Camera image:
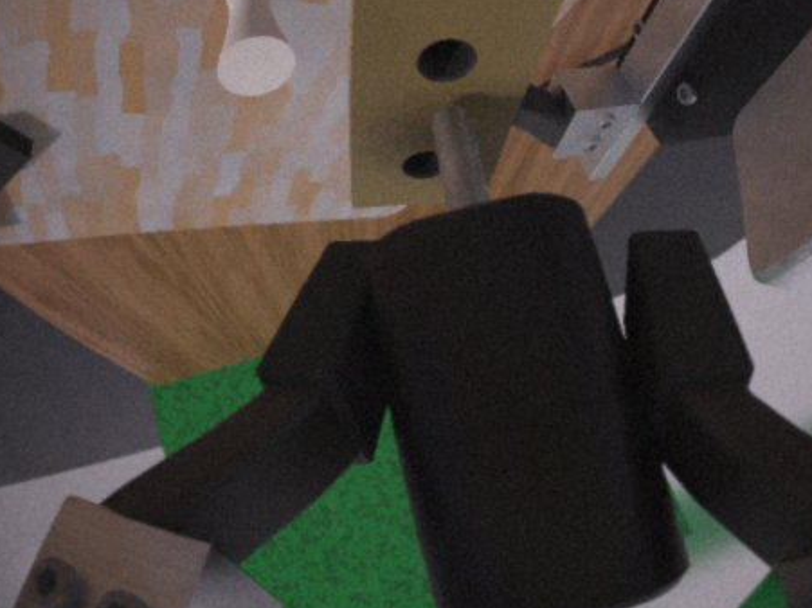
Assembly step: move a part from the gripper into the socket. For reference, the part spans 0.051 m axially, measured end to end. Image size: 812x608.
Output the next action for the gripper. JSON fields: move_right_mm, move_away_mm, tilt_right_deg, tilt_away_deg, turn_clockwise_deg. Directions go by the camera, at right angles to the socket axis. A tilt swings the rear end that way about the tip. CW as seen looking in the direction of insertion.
{"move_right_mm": -2.6, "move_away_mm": -7.1, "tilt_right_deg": -2, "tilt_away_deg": 0, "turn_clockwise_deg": 19}
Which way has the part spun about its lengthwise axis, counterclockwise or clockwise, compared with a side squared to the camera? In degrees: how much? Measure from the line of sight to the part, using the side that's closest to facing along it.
counterclockwise, 3 degrees
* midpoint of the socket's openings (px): (434, 119)
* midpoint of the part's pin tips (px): (463, 160)
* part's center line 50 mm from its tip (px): (564, 573)
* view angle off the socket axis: 50 degrees
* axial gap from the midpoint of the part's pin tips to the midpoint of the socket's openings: 1.8 mm
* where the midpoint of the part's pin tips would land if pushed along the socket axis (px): (461, 149)
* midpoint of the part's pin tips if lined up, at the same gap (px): (436, 130)
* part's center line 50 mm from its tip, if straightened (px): (551, 576)
